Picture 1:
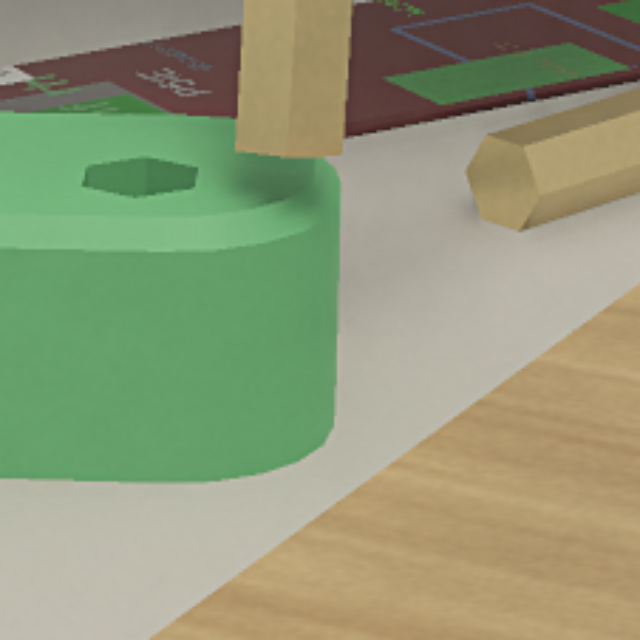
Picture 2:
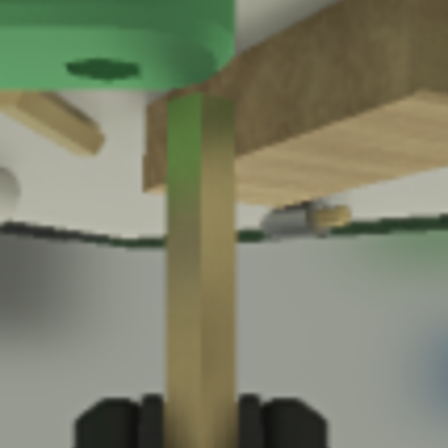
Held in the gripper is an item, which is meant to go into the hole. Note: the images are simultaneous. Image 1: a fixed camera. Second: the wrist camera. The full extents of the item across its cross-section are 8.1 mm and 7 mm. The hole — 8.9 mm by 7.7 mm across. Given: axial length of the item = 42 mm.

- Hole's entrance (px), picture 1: [140, 177]
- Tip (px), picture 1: [289, 149]
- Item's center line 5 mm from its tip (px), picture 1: [294, 74]
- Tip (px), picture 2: [200, 108]
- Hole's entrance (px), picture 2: [103, 69]
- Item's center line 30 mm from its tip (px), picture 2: [200, 389]
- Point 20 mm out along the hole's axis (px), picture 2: [94, 260]
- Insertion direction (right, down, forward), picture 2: [0.03, -1.00, 0.05]
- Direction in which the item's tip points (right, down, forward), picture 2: [0.00, -0.97, 0.25]
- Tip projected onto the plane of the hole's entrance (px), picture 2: [201, 80]
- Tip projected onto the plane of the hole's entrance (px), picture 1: [288, 194]
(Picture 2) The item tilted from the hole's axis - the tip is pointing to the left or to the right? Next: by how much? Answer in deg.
Left, 1°
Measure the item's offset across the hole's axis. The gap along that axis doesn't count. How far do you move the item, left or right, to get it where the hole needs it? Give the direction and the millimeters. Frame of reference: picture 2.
10.4 mm left
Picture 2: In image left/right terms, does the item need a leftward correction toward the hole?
Yes
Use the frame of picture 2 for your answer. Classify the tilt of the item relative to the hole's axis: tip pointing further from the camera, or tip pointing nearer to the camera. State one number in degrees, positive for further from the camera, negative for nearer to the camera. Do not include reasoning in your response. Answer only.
11
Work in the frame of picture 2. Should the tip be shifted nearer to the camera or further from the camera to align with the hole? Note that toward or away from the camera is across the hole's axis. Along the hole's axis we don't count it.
Nearer
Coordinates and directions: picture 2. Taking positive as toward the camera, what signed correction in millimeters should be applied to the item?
+2.5 mm
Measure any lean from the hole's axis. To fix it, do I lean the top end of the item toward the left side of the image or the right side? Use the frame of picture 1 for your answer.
Left side
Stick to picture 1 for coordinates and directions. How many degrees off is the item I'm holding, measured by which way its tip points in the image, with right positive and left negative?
-3°
